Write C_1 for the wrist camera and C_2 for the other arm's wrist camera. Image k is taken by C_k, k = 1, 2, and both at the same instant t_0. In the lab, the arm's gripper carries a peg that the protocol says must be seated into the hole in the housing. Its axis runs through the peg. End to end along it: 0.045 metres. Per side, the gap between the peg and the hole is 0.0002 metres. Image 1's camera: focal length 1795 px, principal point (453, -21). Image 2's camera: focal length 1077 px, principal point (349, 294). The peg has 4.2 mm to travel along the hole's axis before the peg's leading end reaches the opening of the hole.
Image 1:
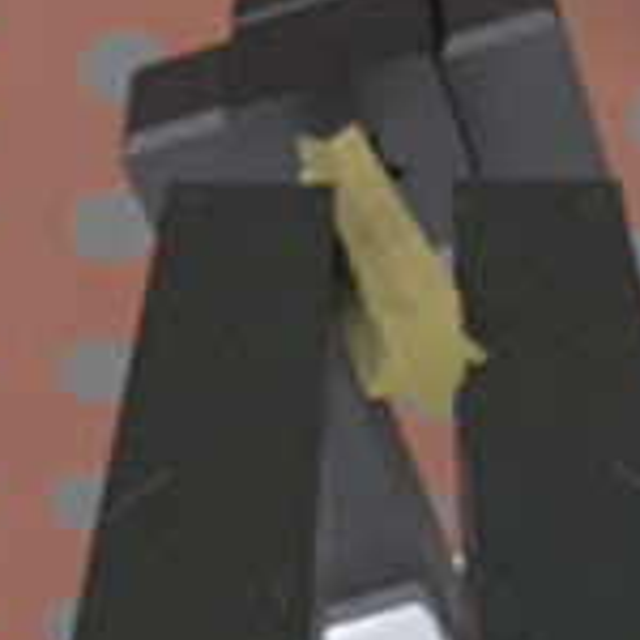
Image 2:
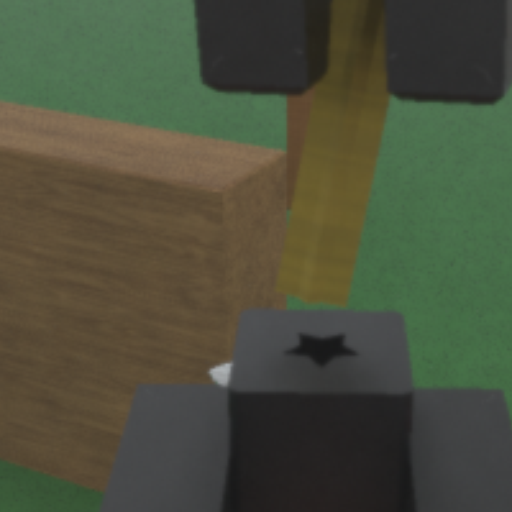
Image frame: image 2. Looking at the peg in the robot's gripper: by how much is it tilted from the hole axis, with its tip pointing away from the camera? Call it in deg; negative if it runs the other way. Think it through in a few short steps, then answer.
If it were straight, the peg would be seen about 65° from end-on
It's seen about 79° from end-on
Its rear end leans 79 - 65 = 14° further from the camera, so its tip points nearer to the camera
Answer: -14
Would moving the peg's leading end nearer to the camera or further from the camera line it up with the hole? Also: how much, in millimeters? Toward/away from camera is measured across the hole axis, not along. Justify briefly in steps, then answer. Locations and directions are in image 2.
Image 2: tip at (311, 297), hole at (321, 348)
Image 1: tip at (333, 168), hole at (359, 175)
Let g be the gap along the axis, d the offset away from image 2's camera, and s the offset to the right in image 2
s ≈ -1.1 mm
In image 2 it looks 5.4 mm out along the axis: 0.89 g + 0.46 d = 5.4
In image 1 it looks -0.7 mm out along the axis: 0.51 g - 0.83 d - 0.22 s = -0.7
Solving: g = 4.2 mm, d = 3.7 mm
Answer: Nearer, 3.7 mm
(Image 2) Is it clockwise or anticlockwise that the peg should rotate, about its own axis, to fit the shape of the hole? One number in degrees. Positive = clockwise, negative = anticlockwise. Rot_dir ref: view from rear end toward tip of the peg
-9
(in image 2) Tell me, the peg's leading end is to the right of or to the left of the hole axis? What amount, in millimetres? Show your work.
Tip at (311, 297), hole at (321, 348)
Gap along the axis ≈ 4.2 mm
Pushed straight in, it lands at (311, 332)
Its miss has a component of 10.5 px to the left
Scale that way ≈ 9.41 px/mm
Offset = 10.5 / 9.41 = 1.1 mm
Answer: Left, 1.1 mm
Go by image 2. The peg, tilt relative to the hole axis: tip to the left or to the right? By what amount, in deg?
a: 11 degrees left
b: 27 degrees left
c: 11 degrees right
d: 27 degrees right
a
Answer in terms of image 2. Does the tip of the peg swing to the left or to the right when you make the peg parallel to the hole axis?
Right
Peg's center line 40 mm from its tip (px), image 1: (413, 330)
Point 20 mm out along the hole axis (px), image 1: (368, 314)
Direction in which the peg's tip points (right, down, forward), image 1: [-0.18, -0.14, 0.97]
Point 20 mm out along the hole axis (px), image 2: (324, 164)
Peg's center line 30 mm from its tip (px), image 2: (370, 12)
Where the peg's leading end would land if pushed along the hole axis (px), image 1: (332, 143)
